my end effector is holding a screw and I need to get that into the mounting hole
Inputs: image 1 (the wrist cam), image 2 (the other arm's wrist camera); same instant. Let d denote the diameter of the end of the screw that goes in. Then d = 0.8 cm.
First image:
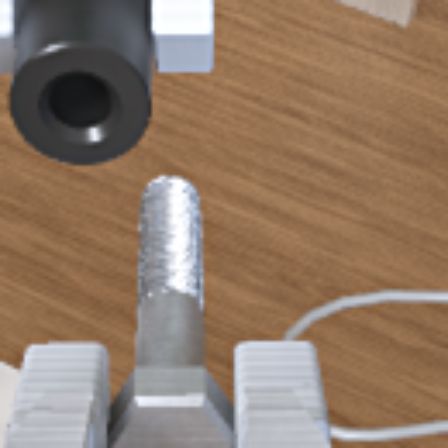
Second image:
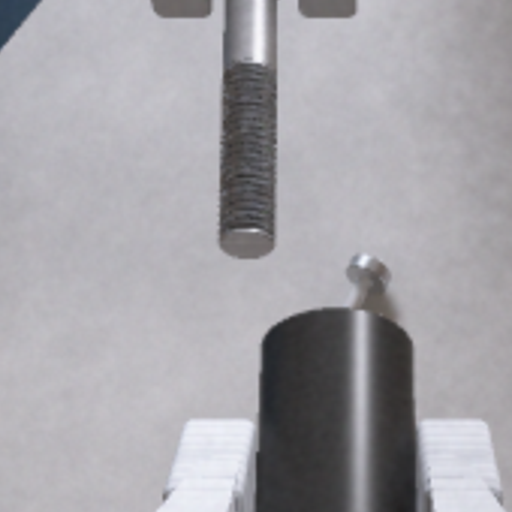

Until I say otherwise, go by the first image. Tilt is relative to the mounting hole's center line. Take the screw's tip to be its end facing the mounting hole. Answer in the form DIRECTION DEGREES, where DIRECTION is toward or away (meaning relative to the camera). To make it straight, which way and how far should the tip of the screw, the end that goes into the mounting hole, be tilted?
toward 7
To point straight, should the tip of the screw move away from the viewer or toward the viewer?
toward
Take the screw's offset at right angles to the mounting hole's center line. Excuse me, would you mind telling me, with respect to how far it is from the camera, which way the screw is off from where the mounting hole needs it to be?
Too far from the camera
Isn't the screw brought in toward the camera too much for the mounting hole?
No
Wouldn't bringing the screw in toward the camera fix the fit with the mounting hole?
Yes
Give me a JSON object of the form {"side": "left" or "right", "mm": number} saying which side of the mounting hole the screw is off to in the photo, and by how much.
{"side": "right", "mm": 13}
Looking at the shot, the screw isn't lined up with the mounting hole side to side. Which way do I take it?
Left
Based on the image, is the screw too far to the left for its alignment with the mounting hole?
No
